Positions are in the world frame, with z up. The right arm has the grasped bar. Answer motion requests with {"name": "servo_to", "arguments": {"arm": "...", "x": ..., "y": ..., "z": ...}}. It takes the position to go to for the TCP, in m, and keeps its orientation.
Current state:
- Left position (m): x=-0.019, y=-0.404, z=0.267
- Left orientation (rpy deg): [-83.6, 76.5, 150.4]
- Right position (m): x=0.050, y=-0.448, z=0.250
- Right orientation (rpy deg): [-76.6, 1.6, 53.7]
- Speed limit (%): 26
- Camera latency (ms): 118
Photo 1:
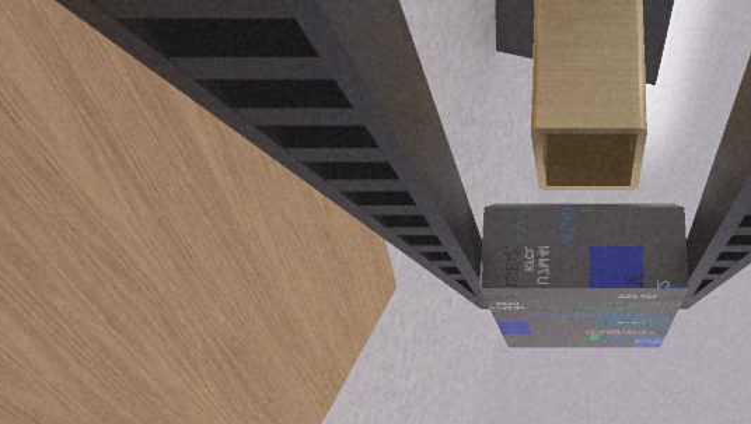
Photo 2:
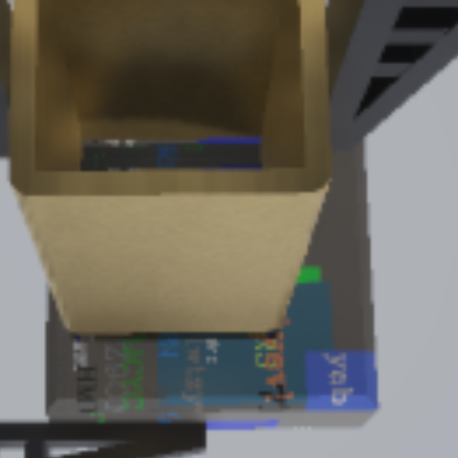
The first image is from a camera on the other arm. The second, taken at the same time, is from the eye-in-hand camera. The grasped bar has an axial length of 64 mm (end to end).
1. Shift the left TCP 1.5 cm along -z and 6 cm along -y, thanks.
{"name": "servo_to", "arguments": {"arm": "left", "x": -0.019, "y": -0.464, "z": 0.252}}
